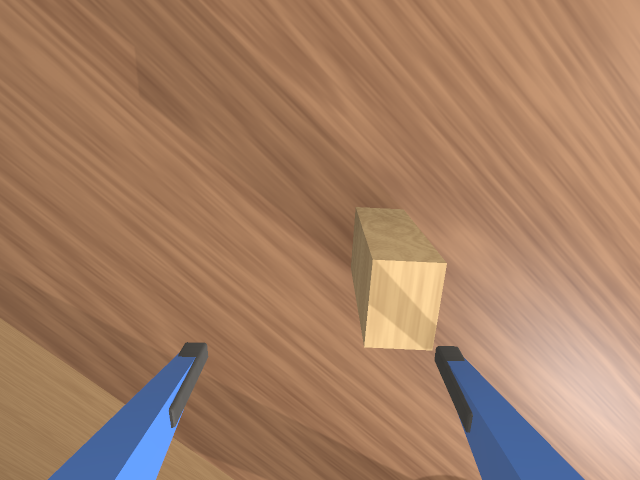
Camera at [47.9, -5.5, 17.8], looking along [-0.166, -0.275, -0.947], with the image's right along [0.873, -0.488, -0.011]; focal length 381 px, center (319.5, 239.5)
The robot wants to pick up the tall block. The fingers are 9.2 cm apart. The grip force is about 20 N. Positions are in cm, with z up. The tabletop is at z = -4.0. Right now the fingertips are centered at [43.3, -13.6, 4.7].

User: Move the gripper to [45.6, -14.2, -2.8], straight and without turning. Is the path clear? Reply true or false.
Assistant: true

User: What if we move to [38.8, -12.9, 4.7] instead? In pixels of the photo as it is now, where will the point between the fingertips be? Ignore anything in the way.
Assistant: [220, 384]
